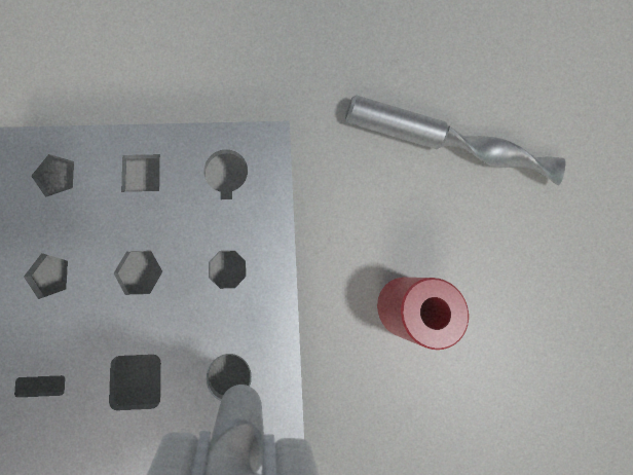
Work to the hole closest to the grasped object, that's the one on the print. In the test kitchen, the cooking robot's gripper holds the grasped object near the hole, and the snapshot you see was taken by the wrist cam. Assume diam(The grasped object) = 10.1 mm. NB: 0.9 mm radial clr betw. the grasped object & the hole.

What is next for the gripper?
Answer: Shift the grasped object 3.6 mm to the left and 3.0 mm toward the top of the picture. Then slide it straight in.
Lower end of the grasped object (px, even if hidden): (240, 406)
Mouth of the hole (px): (228, 377)
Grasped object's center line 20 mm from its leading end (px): (238, 429)
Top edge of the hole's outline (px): (229, 355)
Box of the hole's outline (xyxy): [207, 355, 249, 400]
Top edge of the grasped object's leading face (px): (241, 388)
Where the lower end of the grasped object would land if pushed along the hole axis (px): (241, 389)
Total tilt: 1°
